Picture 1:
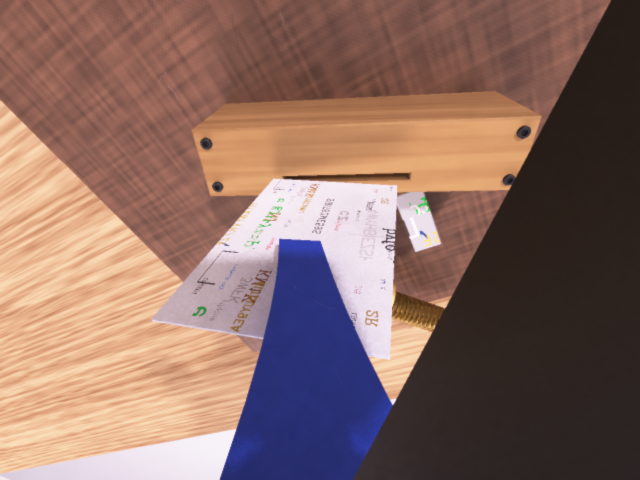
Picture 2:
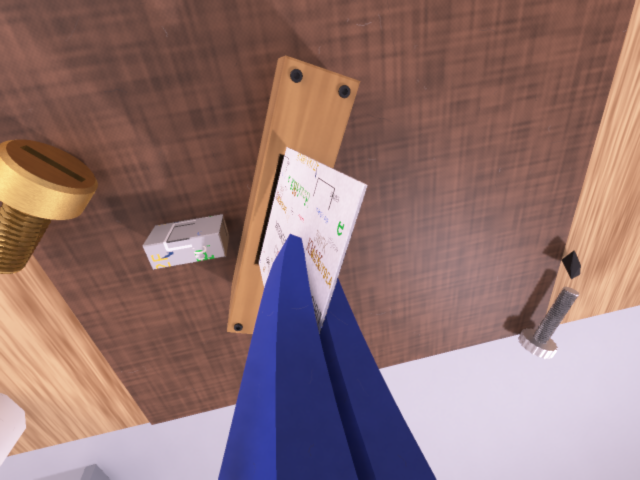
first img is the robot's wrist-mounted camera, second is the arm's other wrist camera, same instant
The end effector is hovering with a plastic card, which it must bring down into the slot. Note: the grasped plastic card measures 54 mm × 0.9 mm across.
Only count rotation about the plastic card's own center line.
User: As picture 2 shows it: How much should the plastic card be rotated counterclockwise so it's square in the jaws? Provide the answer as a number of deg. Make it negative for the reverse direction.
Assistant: -10
